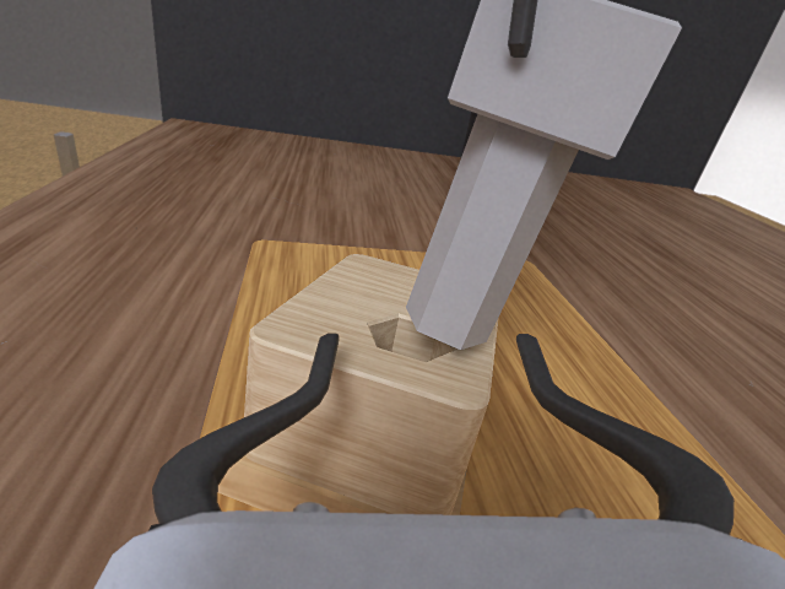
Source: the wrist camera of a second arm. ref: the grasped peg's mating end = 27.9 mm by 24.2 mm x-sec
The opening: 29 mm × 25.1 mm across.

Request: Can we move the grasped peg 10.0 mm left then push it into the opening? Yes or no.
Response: No. Swing the grasped peg's back end 7° left, pivoting on its leading end. Then make that move, and guide it straight in.
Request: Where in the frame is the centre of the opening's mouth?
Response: (411,335)
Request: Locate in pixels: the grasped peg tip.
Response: (445,324)
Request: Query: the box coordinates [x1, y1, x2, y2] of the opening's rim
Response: [370, 315, 451, 358]
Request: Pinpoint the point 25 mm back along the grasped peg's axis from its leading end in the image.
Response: (475,254)
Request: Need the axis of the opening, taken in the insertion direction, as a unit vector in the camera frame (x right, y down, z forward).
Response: [-0.18, 0.90, 0.39]
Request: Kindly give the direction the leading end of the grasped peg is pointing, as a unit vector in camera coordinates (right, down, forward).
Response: [-0.30, 0.86, 0.41]
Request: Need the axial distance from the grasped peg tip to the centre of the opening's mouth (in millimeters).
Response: 7.2 mm
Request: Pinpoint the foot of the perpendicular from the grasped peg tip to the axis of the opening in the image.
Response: (415,316)
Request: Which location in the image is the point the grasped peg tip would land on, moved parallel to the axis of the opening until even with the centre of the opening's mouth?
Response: (440,343)
